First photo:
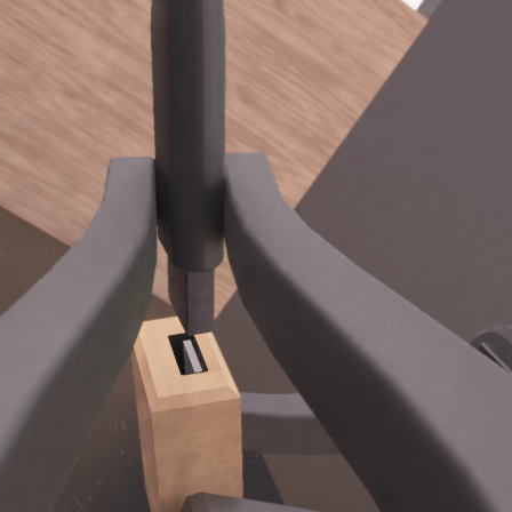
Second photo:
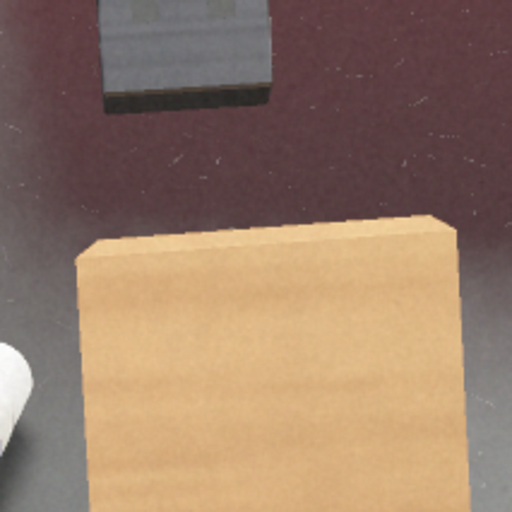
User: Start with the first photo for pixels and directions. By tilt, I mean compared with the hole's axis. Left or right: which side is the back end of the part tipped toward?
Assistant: Right
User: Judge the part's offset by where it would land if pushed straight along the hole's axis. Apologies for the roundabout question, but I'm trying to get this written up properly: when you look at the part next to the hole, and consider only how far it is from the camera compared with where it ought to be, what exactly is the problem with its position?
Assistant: It's too close to the camera
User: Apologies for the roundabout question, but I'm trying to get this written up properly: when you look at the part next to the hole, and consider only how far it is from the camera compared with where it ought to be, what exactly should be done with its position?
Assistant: Move it farther from the camera
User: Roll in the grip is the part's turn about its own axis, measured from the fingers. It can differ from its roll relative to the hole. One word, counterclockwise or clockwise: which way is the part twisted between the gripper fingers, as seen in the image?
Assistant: counterclockwise
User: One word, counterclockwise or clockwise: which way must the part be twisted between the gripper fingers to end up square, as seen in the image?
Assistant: clockwise
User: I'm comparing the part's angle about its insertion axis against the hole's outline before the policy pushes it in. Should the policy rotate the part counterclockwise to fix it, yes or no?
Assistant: No.
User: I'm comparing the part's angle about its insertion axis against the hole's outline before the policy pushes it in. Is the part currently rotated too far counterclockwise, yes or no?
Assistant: Yes.
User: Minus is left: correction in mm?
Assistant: -1 mm
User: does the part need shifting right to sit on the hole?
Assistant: no
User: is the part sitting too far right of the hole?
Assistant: yes
